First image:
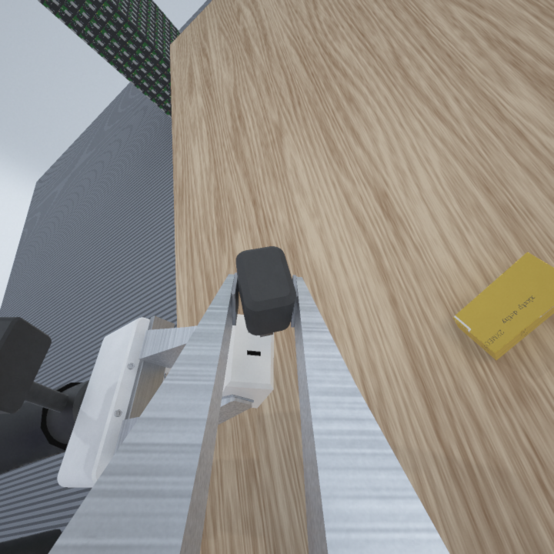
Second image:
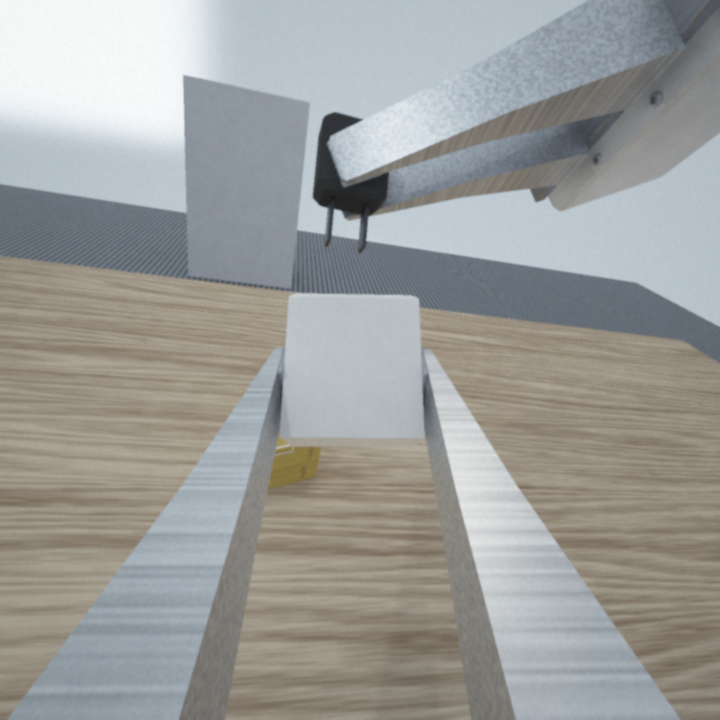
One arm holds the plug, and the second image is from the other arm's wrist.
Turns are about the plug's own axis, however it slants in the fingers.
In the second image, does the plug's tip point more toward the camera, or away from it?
Toward
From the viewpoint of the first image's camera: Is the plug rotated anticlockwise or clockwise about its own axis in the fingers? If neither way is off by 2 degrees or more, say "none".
Anticlockwise
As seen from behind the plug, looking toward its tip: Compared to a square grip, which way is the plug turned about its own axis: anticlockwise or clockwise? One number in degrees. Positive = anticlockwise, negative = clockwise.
14
